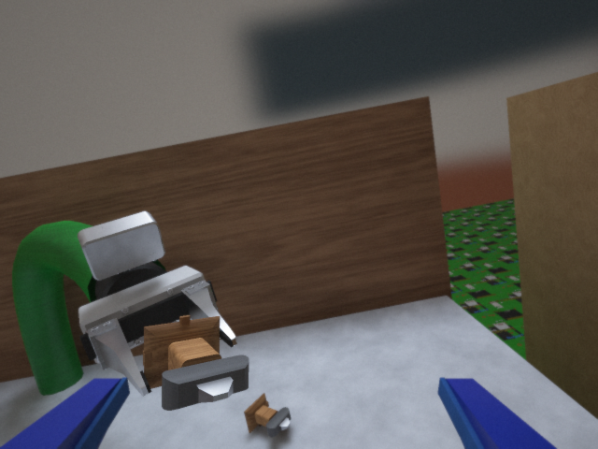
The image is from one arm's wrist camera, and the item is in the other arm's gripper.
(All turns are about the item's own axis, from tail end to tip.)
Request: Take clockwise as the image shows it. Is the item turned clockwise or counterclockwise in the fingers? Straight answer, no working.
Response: clockwise

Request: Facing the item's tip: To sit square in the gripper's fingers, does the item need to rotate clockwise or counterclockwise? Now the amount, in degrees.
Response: counterclockwise, 19°

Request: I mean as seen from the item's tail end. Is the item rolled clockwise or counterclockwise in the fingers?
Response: counterclockwise

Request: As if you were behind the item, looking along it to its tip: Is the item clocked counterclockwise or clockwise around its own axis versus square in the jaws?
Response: counterclockwise
